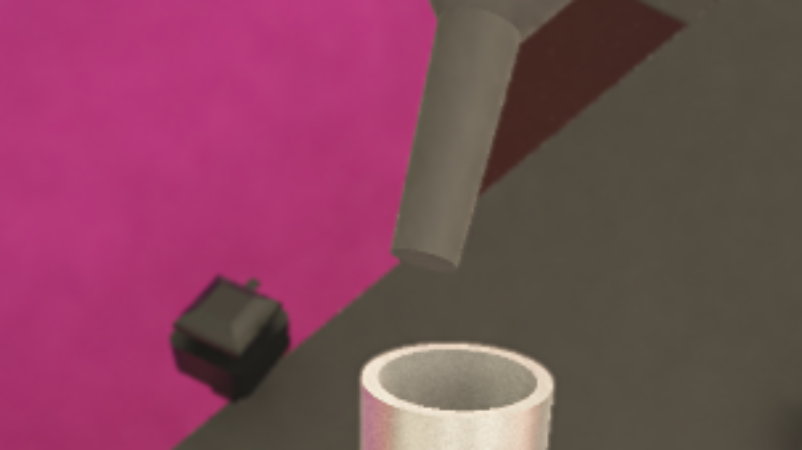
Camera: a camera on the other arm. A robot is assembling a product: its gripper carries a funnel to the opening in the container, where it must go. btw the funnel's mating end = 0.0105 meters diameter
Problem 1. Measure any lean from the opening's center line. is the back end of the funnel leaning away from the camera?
yes

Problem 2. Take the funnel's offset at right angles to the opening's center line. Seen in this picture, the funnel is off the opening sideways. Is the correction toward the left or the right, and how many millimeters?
Toward the right, 4.7 mm

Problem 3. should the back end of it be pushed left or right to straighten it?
left

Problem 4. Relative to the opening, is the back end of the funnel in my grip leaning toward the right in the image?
Yes

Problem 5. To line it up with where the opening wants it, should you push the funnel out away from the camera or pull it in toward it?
Pull in

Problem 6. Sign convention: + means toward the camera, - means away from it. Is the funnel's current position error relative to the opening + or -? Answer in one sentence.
The error is -.
